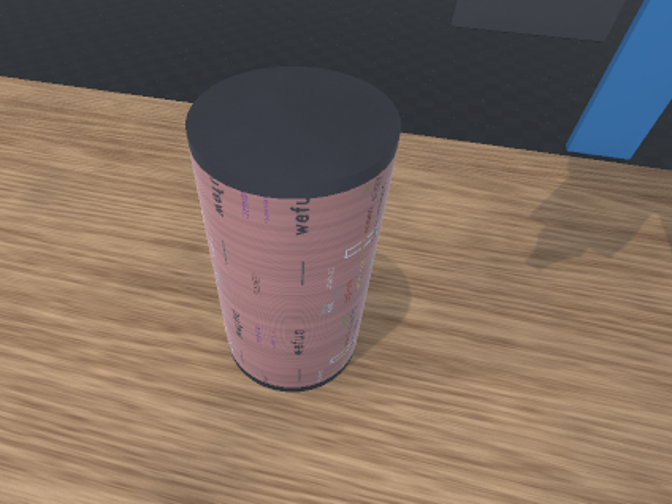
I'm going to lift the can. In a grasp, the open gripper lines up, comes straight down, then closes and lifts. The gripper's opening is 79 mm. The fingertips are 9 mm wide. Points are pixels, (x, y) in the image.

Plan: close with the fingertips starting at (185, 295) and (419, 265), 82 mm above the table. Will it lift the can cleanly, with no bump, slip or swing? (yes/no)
no
